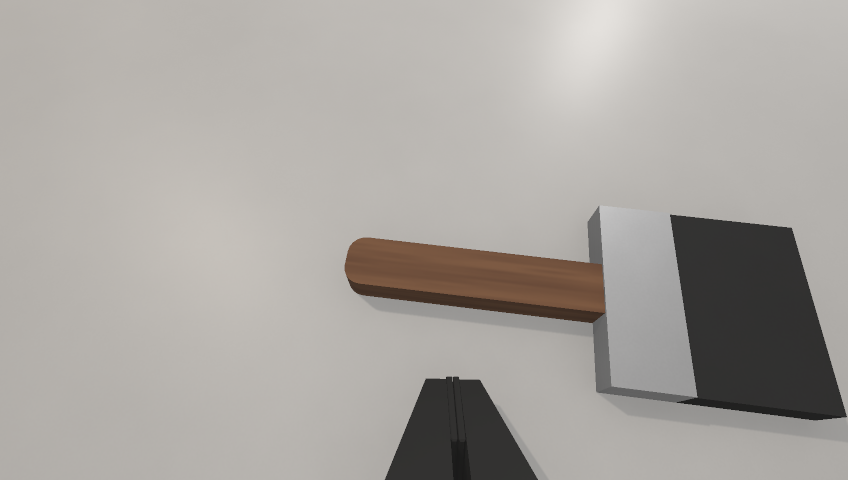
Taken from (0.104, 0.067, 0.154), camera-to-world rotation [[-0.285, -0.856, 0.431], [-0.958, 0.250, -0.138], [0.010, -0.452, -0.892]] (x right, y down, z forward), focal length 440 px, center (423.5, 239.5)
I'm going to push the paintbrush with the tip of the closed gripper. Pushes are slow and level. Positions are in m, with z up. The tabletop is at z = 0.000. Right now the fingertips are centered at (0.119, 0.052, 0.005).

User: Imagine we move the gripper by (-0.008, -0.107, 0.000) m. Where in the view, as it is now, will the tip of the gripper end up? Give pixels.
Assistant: (751, 326)

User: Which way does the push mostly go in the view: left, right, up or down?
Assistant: right

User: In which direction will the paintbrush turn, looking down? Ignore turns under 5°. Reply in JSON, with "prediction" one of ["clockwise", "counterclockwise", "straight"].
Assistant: {"prediction": "counterclockwise"}

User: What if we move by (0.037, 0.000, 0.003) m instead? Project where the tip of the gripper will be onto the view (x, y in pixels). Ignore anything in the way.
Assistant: (419, 288)

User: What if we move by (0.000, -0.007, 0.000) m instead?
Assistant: (471, 389)
